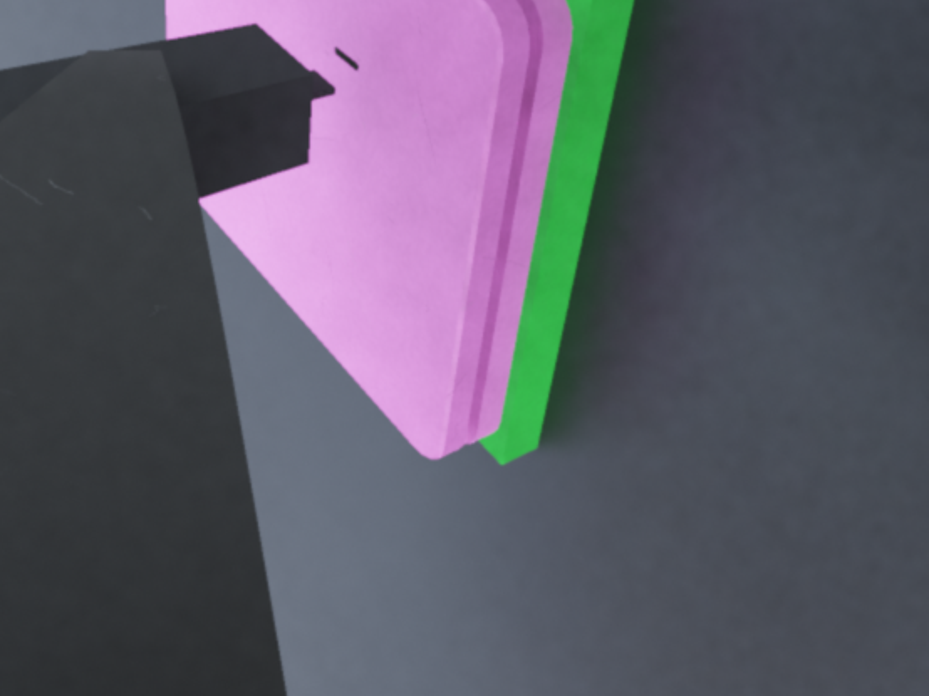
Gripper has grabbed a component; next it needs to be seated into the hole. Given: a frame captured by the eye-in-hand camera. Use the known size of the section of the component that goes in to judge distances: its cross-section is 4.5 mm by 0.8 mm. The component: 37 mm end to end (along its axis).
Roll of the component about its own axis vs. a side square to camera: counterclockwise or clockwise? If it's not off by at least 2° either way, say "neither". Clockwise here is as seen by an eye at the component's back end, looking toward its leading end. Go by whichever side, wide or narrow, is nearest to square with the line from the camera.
clockwise

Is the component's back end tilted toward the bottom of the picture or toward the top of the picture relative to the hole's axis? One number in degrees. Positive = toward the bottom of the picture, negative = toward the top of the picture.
-1

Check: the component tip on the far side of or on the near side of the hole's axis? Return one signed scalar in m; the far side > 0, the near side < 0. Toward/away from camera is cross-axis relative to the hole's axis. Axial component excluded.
-0.0037

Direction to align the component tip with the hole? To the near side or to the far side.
far side
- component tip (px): (325, 81)
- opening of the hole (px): (346, 58)
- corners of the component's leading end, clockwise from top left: (314, 68), (336, 88), (336, 95), (313, 75)
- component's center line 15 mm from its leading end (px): (193, 115)
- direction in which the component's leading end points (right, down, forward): [0.86, -0.25, 0.44]
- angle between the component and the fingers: 59°
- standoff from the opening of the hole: 0.0053 m
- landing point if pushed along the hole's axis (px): (367, 70)
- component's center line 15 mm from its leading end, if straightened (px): (194, 117)
